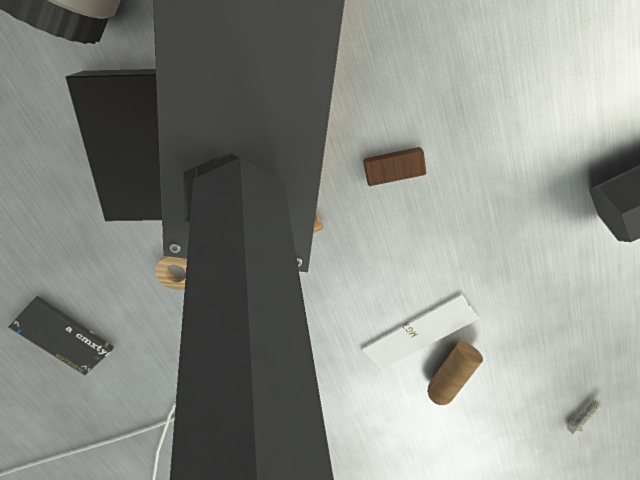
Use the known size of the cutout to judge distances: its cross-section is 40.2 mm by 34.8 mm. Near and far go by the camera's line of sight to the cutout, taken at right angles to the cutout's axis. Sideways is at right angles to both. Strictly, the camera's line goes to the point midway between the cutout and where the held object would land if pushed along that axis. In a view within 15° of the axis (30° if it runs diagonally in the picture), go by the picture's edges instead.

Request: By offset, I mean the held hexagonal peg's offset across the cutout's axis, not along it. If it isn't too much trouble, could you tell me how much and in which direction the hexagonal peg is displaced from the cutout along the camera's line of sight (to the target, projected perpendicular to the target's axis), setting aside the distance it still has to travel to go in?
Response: 5.8 mm toward the camera
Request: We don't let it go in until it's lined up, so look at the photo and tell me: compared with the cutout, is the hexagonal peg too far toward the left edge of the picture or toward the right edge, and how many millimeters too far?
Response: Toward the right edge, 3.3 mm
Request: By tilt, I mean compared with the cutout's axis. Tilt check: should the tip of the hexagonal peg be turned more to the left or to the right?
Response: right
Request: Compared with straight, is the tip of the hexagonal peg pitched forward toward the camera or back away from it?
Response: The tip is pitched forward toward the camera.
